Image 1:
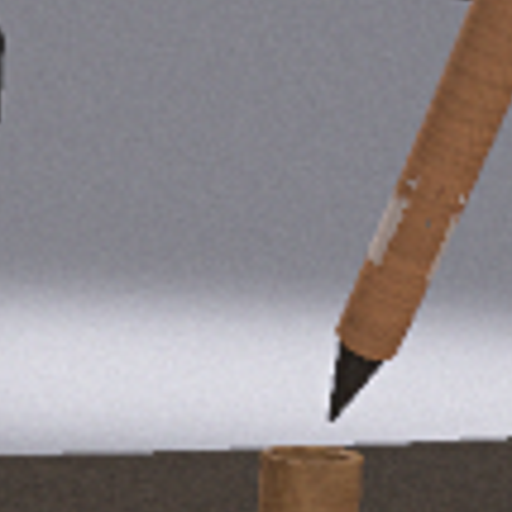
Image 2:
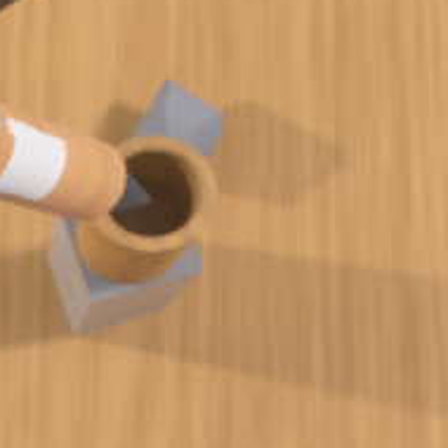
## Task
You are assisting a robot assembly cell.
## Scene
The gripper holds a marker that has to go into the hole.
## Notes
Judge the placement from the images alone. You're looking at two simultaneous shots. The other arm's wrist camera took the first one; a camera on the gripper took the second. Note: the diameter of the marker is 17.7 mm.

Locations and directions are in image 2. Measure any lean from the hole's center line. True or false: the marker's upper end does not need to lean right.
false
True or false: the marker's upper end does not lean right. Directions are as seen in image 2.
true
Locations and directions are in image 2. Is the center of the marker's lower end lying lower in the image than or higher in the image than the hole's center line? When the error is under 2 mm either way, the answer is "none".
Lower
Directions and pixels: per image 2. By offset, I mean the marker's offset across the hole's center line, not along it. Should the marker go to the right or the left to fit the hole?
It should go to the right.
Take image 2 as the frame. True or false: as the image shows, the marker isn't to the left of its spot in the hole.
False
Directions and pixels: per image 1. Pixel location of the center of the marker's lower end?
[330, 420]
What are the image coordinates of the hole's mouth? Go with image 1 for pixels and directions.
[311, 454]
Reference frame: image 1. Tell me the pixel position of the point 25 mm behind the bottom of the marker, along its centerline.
[362, 349]
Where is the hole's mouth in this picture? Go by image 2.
[151, 192]
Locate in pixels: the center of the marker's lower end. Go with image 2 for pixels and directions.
[146, 200]
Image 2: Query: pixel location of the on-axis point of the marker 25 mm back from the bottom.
[92, 183]
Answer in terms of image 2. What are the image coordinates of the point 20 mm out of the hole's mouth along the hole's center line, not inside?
[162, 172]
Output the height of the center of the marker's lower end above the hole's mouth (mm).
9.8
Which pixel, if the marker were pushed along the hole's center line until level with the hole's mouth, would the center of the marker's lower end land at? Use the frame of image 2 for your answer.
[141, 209]
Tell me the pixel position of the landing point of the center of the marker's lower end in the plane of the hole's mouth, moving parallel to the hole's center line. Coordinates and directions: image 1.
[328, 455]
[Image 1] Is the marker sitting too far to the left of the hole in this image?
No
